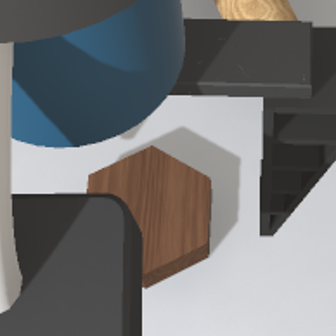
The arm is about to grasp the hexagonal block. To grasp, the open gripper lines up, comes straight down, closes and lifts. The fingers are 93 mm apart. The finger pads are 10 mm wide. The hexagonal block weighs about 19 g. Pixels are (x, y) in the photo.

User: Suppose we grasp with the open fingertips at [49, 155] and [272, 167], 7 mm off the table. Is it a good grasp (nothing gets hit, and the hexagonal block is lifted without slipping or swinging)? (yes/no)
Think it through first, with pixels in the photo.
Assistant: Way in: clear.
The fingers overlap it by 8 mm from their tips.
They meet a corner or a slope.
That's too steep for friction to hold.
Answer: no
